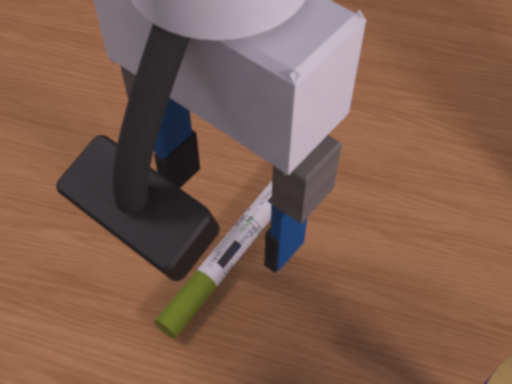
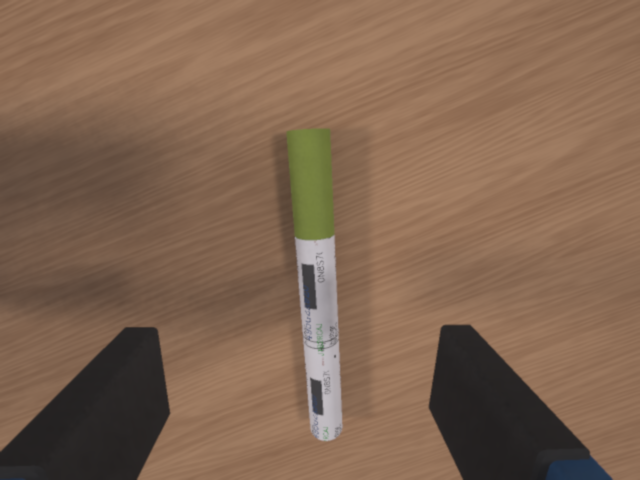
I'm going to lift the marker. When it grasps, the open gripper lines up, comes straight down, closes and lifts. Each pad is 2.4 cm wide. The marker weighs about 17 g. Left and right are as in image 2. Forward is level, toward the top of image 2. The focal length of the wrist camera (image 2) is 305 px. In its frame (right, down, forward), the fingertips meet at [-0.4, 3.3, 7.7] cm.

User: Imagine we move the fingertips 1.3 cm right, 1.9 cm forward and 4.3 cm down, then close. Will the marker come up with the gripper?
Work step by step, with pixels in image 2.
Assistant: Open fingertips: [244, 246] and [425, 247]
Their height above the table: 1.9 cm
Way in: clear.
Between the pads: nothing. They close 0.3 cm short of it.
Answer: No
